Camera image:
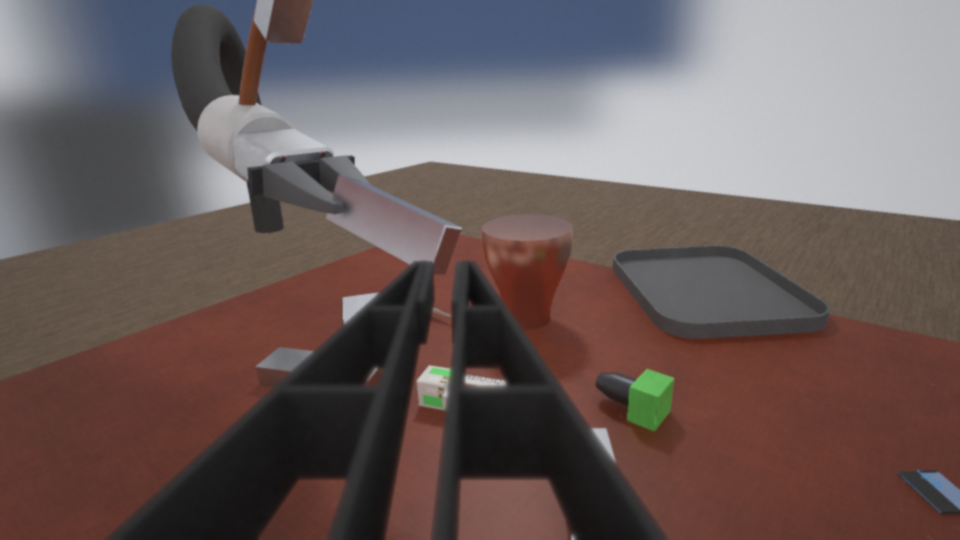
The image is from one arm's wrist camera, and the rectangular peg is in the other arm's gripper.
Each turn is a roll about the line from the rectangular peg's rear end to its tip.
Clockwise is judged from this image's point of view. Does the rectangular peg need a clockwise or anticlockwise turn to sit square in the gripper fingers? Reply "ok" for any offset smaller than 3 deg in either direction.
anticlockwise

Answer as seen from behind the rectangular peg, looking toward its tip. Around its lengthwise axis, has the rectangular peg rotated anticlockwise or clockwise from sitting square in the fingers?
anticlockwise

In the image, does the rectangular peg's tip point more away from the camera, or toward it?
toward
